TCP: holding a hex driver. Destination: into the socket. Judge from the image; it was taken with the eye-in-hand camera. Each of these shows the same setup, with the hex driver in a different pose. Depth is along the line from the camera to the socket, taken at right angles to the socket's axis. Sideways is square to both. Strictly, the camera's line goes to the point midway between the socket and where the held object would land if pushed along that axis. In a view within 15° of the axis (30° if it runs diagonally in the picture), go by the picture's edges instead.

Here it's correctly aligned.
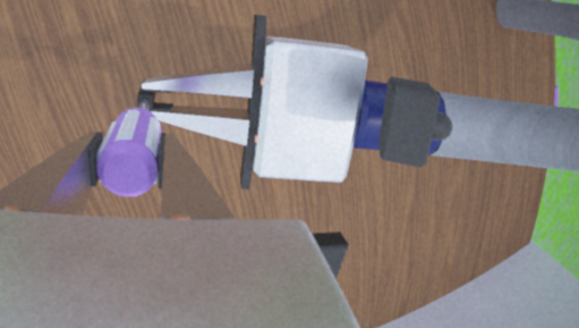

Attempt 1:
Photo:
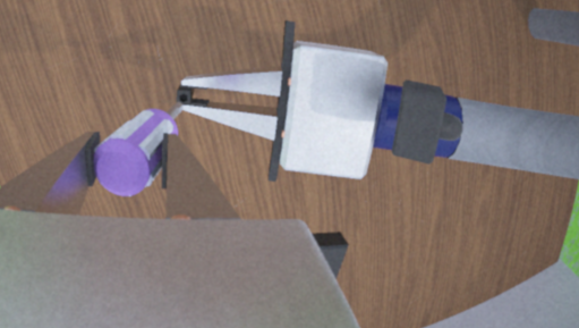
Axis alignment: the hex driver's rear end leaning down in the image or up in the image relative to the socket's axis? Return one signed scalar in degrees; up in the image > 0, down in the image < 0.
0
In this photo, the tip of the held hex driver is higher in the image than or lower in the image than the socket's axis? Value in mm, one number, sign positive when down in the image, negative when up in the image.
-1.4

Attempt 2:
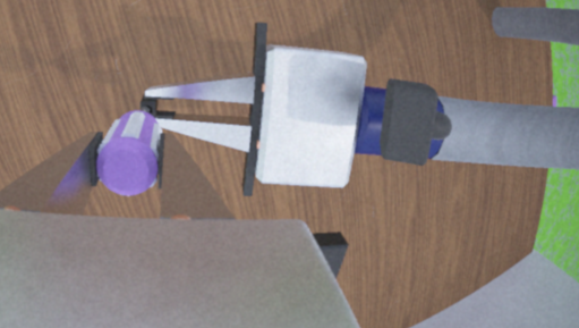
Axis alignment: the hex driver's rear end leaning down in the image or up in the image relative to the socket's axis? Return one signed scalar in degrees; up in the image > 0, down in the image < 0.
0
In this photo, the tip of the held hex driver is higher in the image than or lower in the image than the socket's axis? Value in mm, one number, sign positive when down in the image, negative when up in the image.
0.1

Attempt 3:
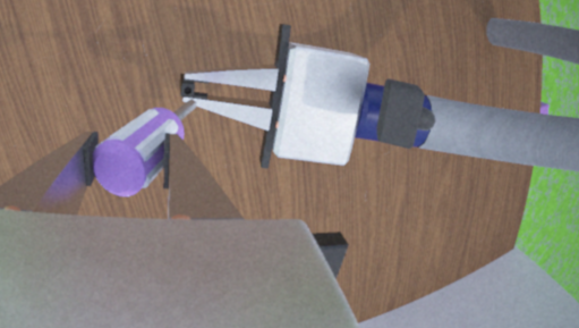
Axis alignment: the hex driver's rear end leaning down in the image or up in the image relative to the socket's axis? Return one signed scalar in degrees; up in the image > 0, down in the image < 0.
-2
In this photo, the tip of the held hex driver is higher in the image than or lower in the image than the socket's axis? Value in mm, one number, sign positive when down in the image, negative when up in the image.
-3.1

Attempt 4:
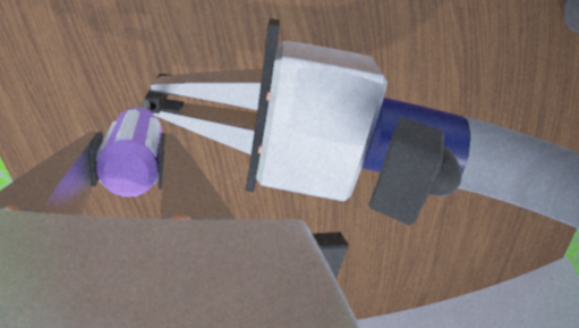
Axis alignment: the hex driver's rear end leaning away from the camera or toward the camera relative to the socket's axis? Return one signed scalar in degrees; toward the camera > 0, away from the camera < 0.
14
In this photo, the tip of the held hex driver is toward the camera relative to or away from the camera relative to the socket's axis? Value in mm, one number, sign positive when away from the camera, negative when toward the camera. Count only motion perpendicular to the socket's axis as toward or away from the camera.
-1.1

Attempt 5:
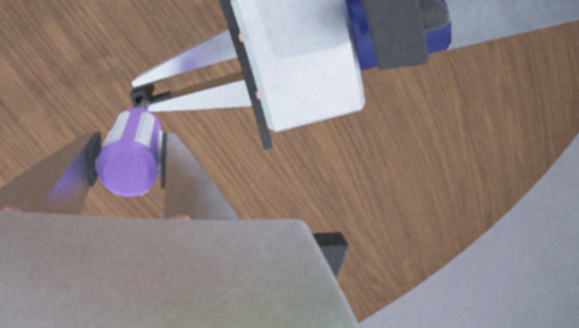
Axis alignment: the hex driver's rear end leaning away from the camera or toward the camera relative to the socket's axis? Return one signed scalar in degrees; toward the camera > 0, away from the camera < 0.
2
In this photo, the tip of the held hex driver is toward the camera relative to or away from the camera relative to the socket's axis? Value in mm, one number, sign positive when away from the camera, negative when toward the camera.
0.3

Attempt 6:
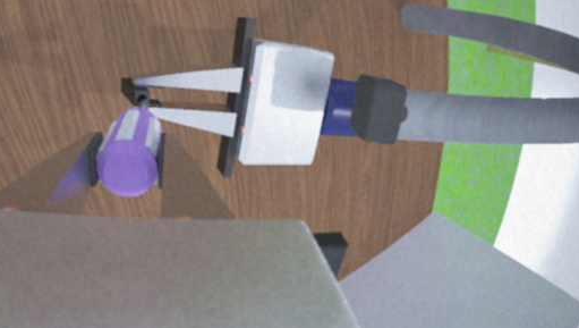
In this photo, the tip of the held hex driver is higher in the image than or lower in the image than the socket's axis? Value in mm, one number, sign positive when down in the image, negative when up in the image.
2.7

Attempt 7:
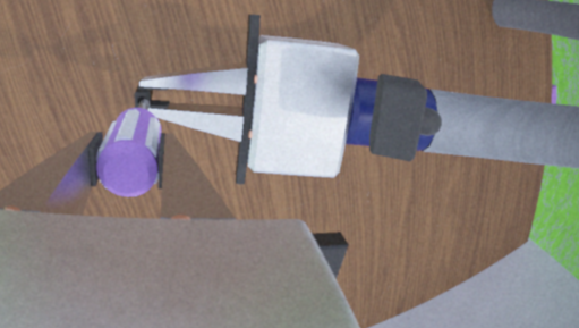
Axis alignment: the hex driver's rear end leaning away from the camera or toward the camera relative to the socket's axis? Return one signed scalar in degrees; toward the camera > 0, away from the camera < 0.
0
